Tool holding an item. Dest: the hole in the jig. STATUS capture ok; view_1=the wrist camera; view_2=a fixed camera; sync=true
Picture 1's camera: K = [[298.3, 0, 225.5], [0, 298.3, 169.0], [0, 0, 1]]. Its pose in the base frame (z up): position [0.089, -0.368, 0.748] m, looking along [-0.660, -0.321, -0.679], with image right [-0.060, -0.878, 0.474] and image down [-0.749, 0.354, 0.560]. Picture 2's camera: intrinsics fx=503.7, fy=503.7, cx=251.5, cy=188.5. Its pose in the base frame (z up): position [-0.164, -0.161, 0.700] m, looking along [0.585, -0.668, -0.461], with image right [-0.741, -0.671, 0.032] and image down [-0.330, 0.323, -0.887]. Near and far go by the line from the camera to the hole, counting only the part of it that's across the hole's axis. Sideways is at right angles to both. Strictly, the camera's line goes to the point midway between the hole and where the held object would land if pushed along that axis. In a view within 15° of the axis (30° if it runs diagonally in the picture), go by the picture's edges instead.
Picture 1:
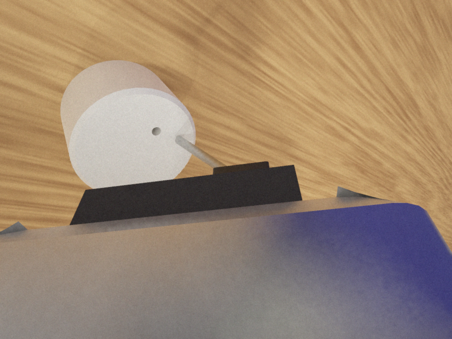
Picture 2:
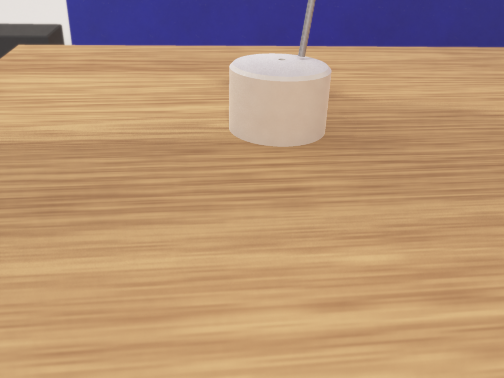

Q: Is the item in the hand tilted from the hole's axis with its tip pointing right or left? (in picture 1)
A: Left
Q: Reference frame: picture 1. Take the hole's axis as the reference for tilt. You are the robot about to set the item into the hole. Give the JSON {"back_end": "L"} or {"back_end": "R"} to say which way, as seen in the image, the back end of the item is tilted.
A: {"back_end": "R"}
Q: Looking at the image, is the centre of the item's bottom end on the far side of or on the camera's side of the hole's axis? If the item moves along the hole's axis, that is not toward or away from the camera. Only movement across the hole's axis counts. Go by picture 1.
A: Far side
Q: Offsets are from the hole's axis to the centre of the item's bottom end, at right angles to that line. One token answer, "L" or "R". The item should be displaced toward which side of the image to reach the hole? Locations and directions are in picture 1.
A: L
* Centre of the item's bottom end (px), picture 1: [178, 139]
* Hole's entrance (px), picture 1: [156, 131]
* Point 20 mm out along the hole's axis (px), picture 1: [172, 155]
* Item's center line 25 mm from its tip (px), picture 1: [212, 162]
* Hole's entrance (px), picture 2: [281, 59]
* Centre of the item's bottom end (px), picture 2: [301, 56]
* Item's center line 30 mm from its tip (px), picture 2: [311, 1]
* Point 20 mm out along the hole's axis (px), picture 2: [284, 23]
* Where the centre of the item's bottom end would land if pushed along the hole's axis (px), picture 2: [301, 59]
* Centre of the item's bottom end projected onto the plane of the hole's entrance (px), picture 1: [177, 138]
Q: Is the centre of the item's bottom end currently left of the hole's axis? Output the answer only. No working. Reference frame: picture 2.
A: No
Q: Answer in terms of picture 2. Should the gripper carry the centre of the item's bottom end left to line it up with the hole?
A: Yes
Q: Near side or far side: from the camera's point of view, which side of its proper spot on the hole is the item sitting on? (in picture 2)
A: Far side
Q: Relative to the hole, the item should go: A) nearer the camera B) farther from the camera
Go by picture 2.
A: A
